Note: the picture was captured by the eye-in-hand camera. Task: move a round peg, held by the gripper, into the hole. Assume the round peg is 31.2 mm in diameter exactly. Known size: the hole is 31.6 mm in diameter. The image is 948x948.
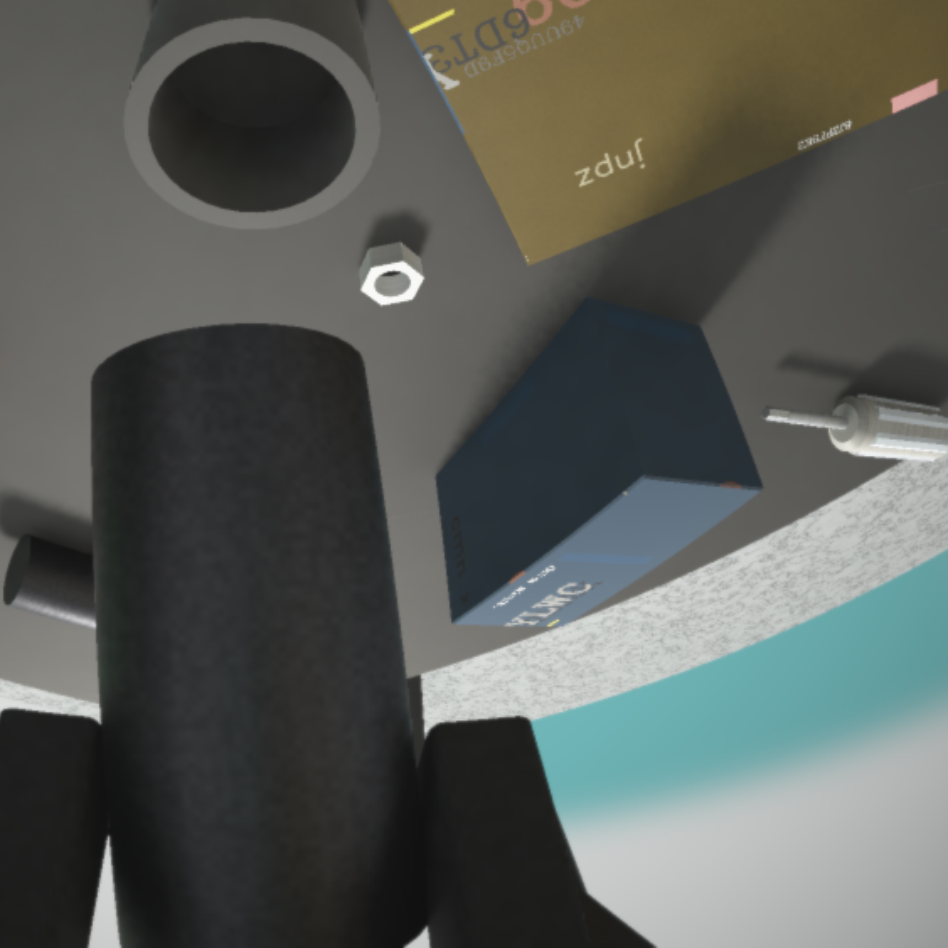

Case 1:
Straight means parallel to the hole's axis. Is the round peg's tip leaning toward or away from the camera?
It's leaning toward the camera.
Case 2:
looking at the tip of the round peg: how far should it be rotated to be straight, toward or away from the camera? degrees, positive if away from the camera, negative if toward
+15°
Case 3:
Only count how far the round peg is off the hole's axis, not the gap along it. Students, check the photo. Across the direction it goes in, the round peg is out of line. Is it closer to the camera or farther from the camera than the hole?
Farther
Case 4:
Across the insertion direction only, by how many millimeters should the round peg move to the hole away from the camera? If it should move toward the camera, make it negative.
-4.1 mm
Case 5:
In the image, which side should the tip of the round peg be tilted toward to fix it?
Right
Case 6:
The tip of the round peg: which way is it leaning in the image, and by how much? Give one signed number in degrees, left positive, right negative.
7°
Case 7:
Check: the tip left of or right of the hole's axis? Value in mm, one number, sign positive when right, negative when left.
-1.3
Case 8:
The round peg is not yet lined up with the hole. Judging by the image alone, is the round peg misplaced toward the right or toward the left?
Toward the left
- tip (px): (228, 383)
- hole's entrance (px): (251, 133)
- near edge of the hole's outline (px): (256, 41)
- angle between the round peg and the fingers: 41°
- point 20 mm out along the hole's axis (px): (247, 219)
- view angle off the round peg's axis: 69°
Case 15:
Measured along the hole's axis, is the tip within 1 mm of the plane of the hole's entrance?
no
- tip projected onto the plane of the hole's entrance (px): (241, 154)
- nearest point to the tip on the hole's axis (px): (241, 362)
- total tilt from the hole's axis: 17°
